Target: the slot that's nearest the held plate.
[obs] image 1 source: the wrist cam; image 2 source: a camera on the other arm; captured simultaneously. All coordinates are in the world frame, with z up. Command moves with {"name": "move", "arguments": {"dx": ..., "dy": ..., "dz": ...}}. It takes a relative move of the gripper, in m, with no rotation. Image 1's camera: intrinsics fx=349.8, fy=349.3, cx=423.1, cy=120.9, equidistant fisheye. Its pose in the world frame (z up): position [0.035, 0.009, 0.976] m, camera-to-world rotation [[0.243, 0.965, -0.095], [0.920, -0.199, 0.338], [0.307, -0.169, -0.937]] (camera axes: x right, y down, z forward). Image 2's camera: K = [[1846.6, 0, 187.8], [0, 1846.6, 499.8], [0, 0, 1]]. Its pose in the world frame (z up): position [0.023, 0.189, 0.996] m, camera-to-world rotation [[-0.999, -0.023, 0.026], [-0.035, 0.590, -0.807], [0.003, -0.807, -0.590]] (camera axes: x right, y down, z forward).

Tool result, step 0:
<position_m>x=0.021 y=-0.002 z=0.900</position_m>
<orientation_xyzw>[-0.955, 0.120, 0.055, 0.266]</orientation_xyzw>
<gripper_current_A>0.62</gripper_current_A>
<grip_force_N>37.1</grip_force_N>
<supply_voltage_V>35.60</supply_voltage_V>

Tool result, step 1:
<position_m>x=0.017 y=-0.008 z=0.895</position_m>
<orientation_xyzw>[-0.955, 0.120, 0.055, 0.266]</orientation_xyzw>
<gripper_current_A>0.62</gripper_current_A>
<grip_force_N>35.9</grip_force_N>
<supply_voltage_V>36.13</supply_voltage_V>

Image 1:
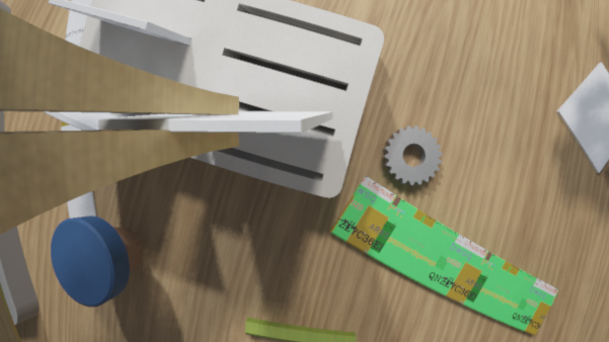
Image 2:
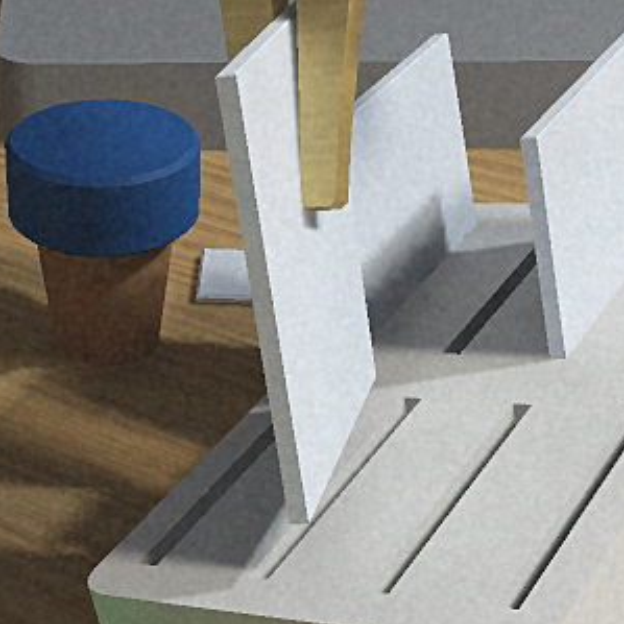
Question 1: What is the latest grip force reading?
35.9 N
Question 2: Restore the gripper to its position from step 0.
{"name": "move", "arguments": {"dx": 0.004, "dy": 0.006, "dz": 0.005}}
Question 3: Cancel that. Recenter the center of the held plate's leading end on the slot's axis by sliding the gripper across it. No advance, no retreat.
{"name": "move", "arguments": {"dx": 0.000, "dy": 0.001, "dz": 0.000}}
